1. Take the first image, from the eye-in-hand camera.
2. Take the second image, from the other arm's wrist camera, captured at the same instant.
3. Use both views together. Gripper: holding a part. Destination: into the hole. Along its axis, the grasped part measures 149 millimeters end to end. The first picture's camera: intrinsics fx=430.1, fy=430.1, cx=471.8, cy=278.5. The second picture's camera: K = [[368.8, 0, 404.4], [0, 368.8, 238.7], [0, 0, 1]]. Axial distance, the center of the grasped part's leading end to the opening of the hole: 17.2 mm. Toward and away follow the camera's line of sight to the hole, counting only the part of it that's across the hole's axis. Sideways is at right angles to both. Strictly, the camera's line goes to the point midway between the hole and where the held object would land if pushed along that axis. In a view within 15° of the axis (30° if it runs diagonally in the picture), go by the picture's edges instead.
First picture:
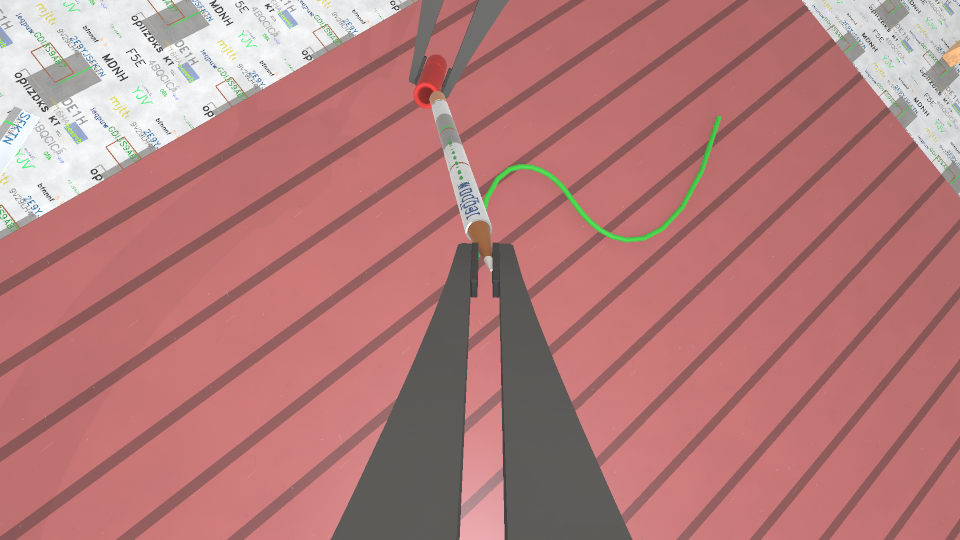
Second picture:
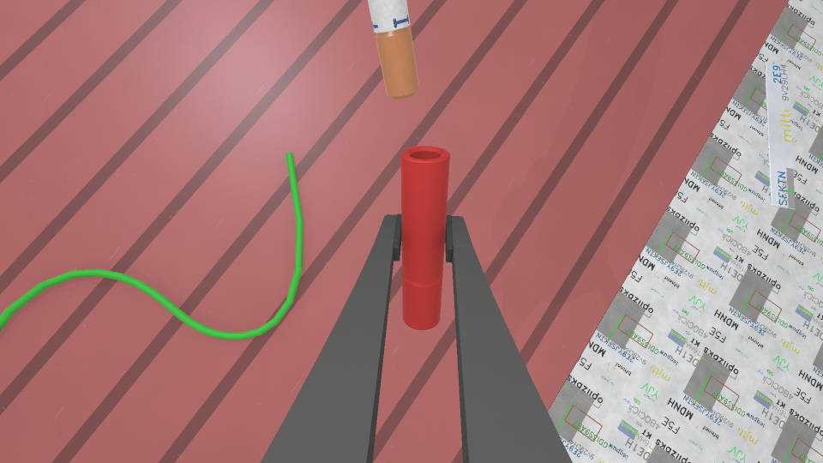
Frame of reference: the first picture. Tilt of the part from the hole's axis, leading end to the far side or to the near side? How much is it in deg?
5 deg to the far side
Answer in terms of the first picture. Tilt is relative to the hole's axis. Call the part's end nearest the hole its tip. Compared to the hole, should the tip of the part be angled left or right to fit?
Right.
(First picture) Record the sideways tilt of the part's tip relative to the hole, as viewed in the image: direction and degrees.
Left, 10°
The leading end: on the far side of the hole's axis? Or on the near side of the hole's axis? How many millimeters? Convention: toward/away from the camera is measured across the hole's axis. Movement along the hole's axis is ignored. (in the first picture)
6.9 mm to the near side
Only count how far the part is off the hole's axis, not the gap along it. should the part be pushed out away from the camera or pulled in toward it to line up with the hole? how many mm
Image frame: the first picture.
pushed out away from the camera, 6.9 mm
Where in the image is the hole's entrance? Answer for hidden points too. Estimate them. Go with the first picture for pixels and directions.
(425, 96)
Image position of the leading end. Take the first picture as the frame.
(437, 98)
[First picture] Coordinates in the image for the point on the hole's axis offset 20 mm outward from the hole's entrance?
(421, 108)
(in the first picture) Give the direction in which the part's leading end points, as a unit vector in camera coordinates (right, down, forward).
[-0.16, -0.63, 0.76]
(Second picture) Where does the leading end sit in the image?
(403, 95)
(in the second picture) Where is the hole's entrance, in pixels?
(425, 153)
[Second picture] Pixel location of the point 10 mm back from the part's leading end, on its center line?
(396, 51)
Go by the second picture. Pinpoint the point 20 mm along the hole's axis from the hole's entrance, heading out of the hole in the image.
(427, 78)
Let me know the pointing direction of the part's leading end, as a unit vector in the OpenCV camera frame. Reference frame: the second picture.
[0.18, 0.80, 0.58]
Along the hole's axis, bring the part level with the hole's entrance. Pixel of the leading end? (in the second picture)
(404, 161)
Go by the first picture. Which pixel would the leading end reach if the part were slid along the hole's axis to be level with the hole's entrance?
(440, 88)
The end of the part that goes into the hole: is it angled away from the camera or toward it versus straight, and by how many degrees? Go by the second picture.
Away from the camera, 5°
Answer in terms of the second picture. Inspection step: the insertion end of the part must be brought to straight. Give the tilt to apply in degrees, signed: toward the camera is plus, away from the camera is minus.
5°
